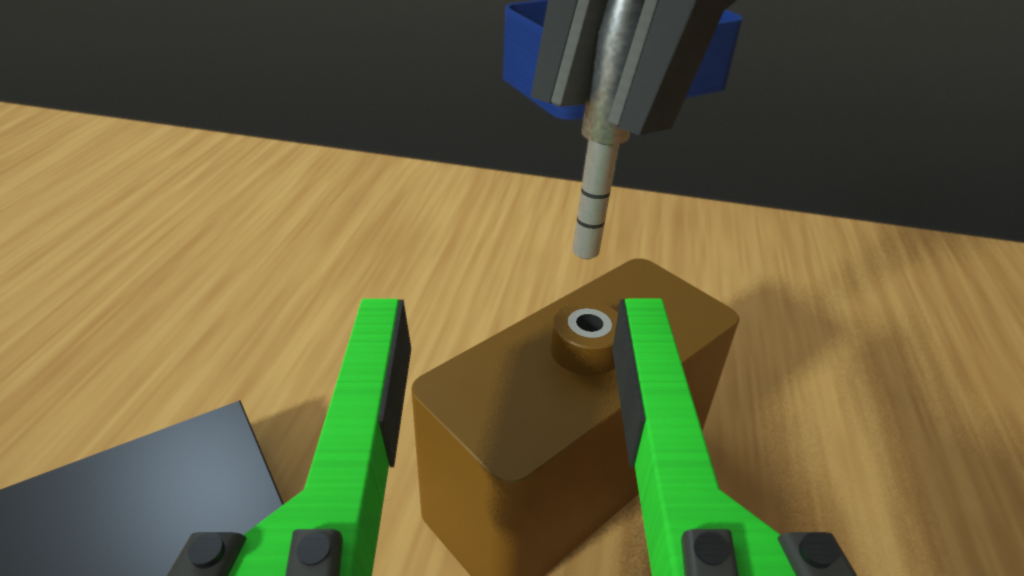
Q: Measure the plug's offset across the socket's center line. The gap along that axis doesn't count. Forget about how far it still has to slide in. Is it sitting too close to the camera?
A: Yes
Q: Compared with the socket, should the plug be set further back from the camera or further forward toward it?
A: Further back
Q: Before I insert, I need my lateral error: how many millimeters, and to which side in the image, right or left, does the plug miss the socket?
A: 3.4 mm, left
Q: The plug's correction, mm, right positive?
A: 3.4 mm
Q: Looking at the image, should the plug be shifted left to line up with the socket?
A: No
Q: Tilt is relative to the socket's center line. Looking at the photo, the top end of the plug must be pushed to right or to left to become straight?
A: left
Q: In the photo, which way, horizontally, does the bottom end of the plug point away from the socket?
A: Left
